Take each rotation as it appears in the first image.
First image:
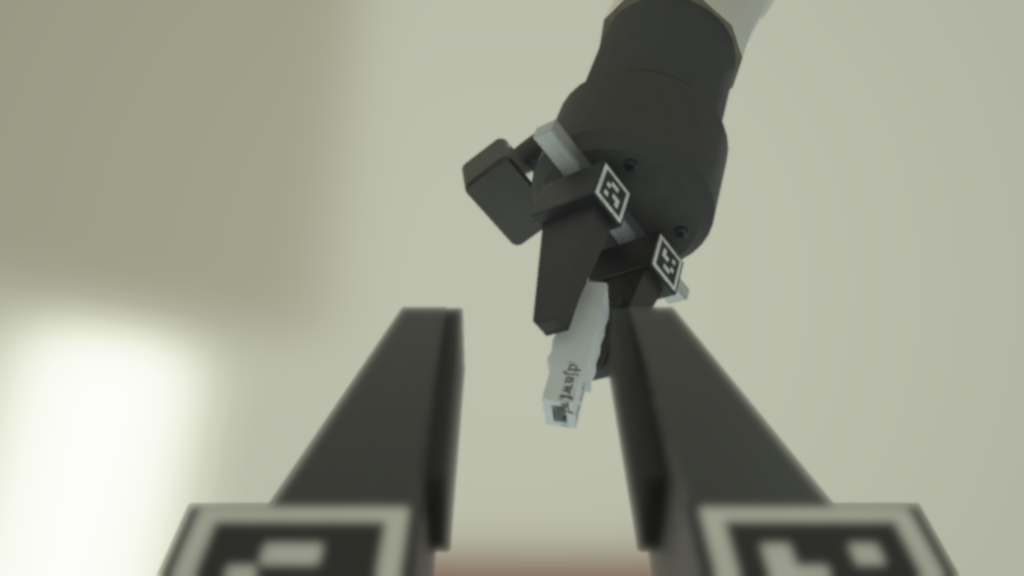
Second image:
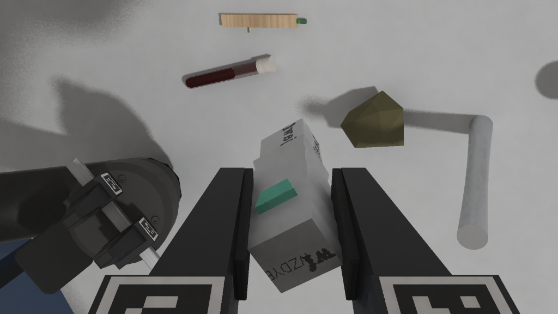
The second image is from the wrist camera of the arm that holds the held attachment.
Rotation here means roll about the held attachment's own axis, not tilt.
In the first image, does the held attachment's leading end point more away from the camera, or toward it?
Toward
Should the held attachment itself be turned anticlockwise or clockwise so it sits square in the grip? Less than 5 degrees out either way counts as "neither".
Anticlockwise
